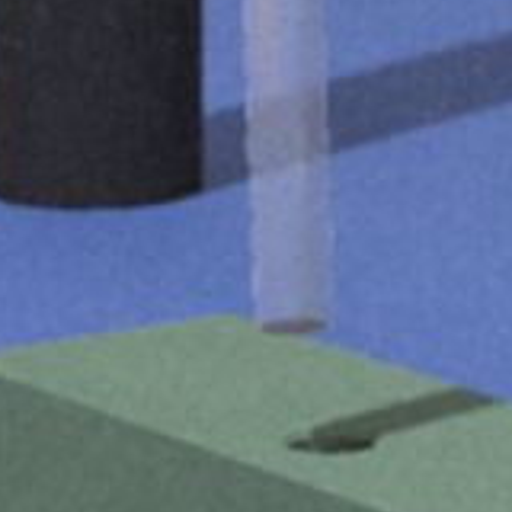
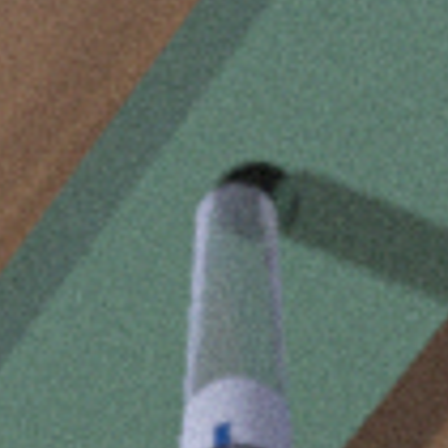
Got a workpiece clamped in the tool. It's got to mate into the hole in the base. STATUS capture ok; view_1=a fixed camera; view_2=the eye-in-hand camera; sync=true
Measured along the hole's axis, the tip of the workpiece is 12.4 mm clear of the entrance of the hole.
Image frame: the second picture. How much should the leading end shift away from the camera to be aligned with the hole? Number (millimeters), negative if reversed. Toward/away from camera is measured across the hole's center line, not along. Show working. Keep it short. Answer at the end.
The second picture: leading end at (236, 219), hole at (258, 203)
The first picture: leading end at (294, 326), hole at (331, 441)
Let g be the gap along the axis, d the offset away from the second picture's camera, and s the offset to the right in the second picture
s ≈ -2.3 mm
In the second picture it looks 1.4 mm out along the axis: 0.37 g + 0.93 d + 0.02 s = 1.4
In the first picture it looks 11.7 mm out along the axis: 0.97 g - 0.07 d + 0.24 s = 11.7
Solving: g = 12.4 mm, d = -3.4 mm
=> 3.4

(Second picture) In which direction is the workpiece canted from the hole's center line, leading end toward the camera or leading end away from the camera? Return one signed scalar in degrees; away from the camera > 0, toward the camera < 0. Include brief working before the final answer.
Leading end at (236, 219)
30 mm back along its center line: (236, 342)
If it were straight, that would be at (239, 354)
The difference has a component of 11.6 px toward the camera
At about 10.98 px/mm, that's 11.6 / 10.98 = 1.1 mm
Its rear end leans asin(1.1 / 30) = 2° that way, so its leading end points away from the camera
=> 2
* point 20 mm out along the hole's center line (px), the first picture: (331, 249)
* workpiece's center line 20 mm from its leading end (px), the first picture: (287, 133)
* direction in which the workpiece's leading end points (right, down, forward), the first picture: [0.02, 0.99, 0.12]
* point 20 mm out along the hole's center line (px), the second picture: (262, 279)
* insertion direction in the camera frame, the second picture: [0.02, -0.24, 0.97]
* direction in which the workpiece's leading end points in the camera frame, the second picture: [0.02, -0.20, 0.98]
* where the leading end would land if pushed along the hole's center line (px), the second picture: (235, 175)
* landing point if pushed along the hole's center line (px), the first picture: (294, 444)

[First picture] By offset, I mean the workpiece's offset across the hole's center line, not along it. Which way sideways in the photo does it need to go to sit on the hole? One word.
right

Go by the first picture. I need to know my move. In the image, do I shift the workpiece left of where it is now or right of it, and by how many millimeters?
Right of it, 3.8 mm
